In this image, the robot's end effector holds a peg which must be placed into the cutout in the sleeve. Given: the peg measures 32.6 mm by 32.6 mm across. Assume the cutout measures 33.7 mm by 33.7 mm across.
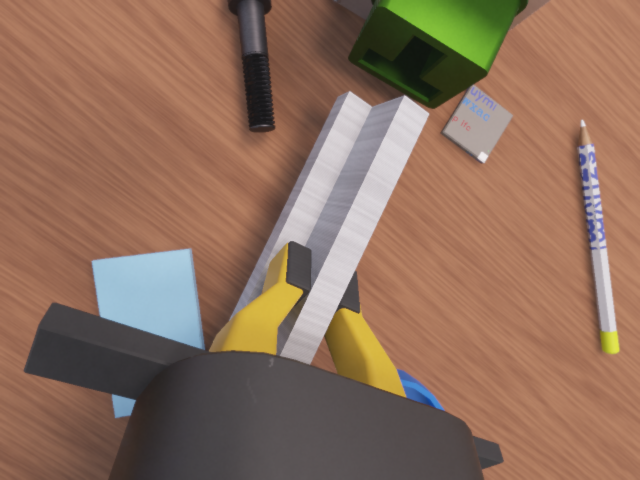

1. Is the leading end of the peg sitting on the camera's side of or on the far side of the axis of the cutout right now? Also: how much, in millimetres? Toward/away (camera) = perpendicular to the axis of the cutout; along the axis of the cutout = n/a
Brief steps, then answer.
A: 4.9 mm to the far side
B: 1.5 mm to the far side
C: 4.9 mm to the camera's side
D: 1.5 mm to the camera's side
Tip at [391, 112], cutout at [410, 65]
Gap along the axis ≈ 21.6 mm
Pushed straight in, it lands at [415, 60]
Its miss has a component of 7.0 px towards the camera
Scale that way ≈ 1.43 px/mm
Offset = 7.0 / 1.43 = 4.9 mm
Final answer: C

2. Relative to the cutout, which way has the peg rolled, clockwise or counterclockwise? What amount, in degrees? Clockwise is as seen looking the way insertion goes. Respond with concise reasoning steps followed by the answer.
Across its tip, its midline runs from [356, 87] to [422, 135]
Matched to the cutout, that would run from [352, 90] to [427, 133]
So it's rolled about 13° clockwise
Final answer: 13 deg clockwise

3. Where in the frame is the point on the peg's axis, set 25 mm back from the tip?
[362, 172]

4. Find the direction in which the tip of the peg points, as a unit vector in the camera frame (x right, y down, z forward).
[0.43, -0.90, 0.03]

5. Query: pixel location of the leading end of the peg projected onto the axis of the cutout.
[386, 115]
